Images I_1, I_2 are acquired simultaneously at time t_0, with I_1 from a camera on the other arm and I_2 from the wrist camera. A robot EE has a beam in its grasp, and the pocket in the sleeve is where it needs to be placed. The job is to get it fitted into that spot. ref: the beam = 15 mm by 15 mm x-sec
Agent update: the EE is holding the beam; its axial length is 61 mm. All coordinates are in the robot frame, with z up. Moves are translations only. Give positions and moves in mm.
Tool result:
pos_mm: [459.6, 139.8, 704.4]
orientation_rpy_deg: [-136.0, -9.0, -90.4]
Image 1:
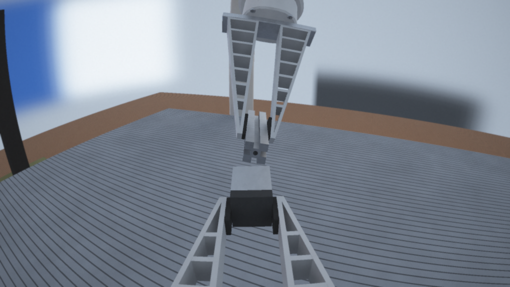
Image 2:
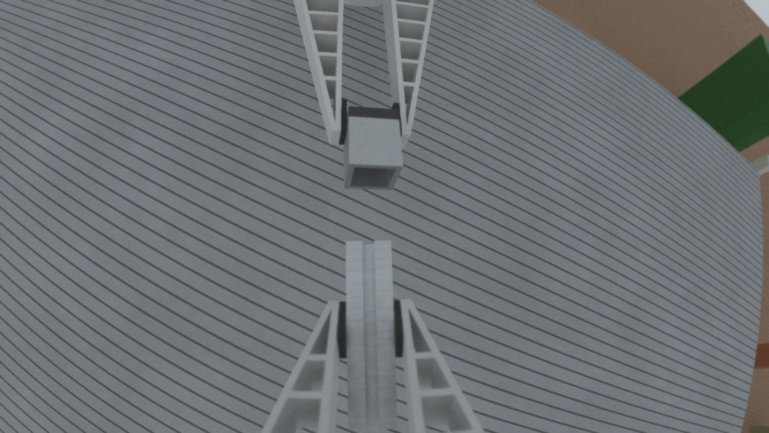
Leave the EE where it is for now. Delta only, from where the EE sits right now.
[0.0, 0.0, 0.0]
